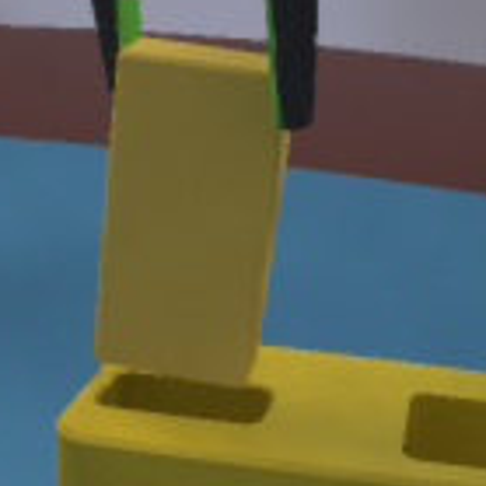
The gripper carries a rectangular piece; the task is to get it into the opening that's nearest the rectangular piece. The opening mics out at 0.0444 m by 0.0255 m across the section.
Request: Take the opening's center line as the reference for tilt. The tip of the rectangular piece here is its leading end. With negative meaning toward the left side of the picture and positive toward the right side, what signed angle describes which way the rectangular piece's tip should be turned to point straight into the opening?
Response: +5°

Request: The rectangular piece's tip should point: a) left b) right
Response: b

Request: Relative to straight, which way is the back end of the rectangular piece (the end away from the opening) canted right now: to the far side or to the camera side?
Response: Camera side

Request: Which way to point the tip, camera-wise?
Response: Toward the camera.

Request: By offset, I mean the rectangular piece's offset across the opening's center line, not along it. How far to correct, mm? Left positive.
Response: -2.9 mm

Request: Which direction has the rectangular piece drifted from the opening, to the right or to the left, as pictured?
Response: It has drifted to the left.

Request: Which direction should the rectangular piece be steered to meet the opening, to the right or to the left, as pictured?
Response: It should be steered to the right.

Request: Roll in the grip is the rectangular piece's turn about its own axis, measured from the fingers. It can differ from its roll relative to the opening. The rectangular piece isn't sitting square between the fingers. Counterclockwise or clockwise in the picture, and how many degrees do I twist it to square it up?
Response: Clockwise, 31°

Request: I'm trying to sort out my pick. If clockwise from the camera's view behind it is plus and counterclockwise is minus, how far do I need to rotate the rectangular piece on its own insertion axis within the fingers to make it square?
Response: 31°
